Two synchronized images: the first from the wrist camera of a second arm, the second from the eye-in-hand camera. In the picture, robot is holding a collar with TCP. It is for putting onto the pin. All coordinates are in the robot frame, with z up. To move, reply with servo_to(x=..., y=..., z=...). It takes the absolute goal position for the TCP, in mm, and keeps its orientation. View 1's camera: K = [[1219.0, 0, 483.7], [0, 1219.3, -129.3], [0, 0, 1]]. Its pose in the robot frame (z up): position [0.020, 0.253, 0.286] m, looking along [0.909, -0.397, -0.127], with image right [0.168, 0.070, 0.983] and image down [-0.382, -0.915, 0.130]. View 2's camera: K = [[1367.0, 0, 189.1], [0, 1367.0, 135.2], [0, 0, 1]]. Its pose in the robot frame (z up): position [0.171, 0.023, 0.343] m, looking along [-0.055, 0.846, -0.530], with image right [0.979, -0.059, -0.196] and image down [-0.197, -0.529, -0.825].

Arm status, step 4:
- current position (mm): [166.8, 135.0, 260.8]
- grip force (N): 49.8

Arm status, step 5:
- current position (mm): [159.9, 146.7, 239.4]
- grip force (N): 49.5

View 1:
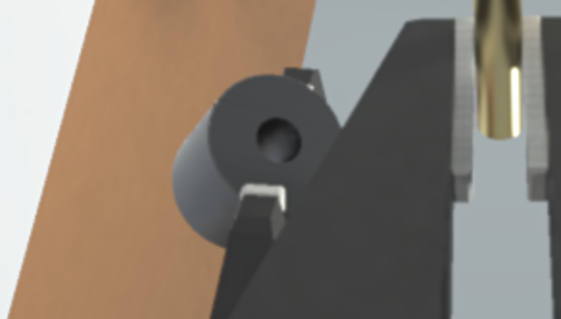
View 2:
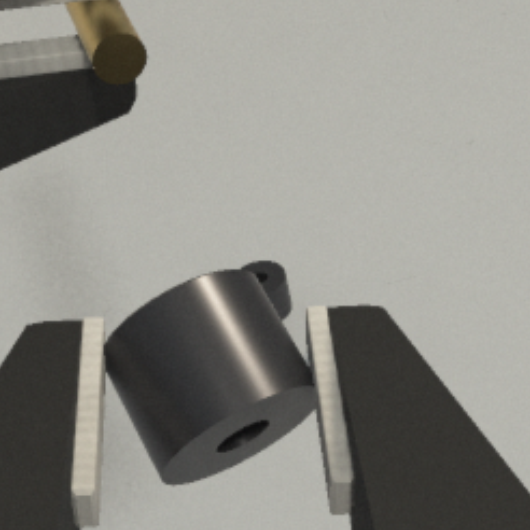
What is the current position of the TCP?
[159.9, 146.7, 239.4]

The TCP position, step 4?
[166.8, 135.0, 260.8]

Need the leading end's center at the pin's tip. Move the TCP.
servo_to(x=160.0, y=155.3, z=270.4)
